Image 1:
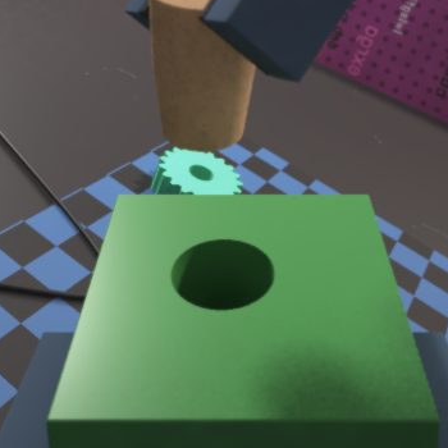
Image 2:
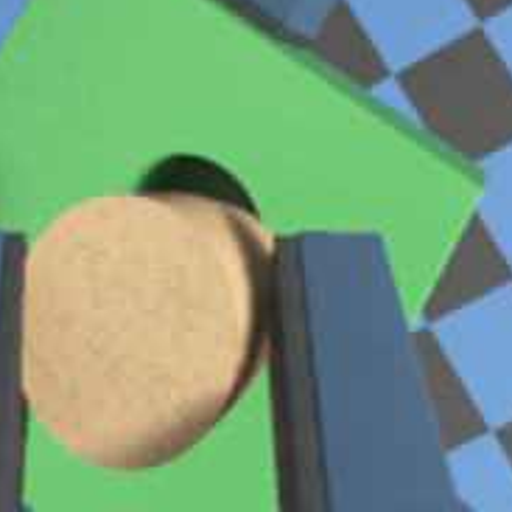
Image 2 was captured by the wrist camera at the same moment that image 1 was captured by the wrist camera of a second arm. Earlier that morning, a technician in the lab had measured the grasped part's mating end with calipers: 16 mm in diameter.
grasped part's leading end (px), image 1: [202, 128]
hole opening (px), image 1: [222, 272]
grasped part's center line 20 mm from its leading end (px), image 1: [205, 14]
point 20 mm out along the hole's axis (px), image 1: [221, 162]
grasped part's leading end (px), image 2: [215, 287]
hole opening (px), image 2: [182, 245]
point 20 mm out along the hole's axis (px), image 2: [136, 268]
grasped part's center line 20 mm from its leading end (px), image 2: [141, 319]
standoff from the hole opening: 22.1 mm
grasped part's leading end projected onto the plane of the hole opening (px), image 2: [256, 258]
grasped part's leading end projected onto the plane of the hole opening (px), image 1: [205, 245]

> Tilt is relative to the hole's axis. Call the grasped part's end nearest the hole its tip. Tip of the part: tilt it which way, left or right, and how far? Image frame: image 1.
2° to the right

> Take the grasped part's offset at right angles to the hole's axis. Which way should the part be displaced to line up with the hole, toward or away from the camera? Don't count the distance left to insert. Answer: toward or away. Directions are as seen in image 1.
toward

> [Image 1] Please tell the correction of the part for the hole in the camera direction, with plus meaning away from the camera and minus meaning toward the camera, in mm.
-6.9 mm

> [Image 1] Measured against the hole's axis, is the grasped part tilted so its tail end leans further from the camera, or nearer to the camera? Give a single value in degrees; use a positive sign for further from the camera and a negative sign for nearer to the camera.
-5

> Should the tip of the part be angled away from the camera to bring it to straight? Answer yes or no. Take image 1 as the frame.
no
